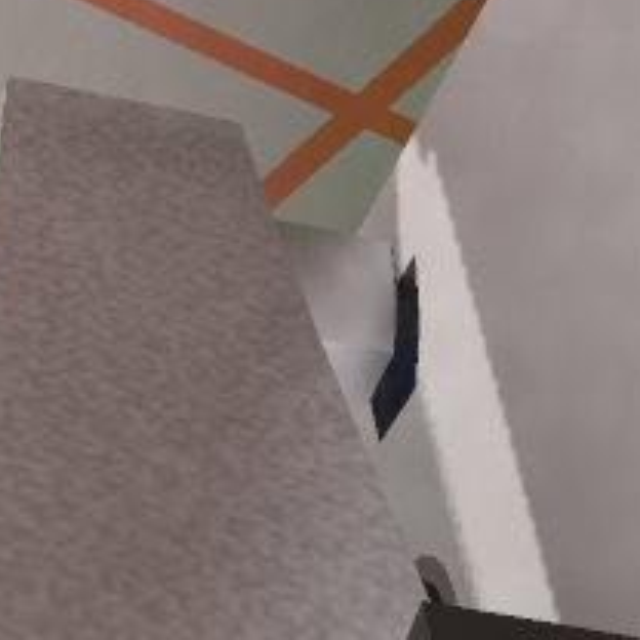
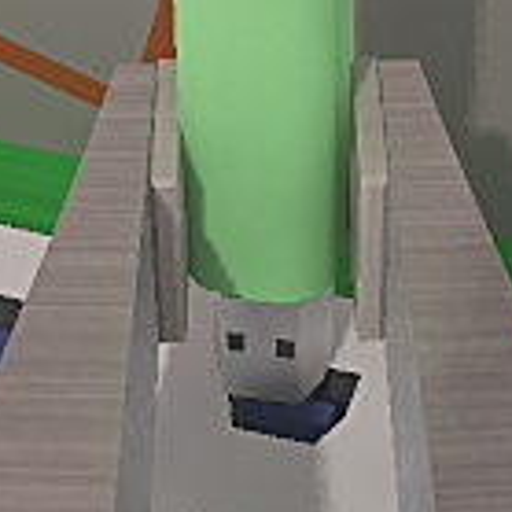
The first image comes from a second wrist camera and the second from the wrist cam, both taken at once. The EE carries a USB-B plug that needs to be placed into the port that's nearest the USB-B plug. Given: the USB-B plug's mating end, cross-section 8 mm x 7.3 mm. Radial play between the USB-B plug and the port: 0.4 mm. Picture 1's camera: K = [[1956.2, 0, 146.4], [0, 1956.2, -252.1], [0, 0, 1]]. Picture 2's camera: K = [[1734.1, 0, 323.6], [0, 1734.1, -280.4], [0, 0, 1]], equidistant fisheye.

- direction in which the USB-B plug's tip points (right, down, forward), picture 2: [-0.01, 0.92, 0.39]
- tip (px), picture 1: [377, 333]
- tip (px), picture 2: [271, 367]
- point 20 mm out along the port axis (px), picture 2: [287, 186]
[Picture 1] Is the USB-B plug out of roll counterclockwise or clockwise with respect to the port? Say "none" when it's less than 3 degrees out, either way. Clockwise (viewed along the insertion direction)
counterclockwise
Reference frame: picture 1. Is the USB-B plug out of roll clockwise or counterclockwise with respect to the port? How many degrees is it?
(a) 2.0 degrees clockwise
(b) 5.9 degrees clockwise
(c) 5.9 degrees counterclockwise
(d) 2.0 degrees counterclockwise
c
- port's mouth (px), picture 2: [289, 398]
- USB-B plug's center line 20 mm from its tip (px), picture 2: [268, 156]
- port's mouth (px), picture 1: [394, 353]
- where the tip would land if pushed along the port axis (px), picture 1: [379, 333]
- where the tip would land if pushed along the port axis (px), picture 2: [271, 369]
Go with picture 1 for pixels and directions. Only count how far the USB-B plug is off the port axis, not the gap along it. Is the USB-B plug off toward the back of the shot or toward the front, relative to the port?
Toward the back
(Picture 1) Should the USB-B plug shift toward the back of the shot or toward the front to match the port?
Toward the front
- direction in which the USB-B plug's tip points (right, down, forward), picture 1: [0.97, 0.22, 0.13]
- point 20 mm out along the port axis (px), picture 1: [60, 290]
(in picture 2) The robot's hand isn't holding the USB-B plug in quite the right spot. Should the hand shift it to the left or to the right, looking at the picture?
It should shift it to the right.
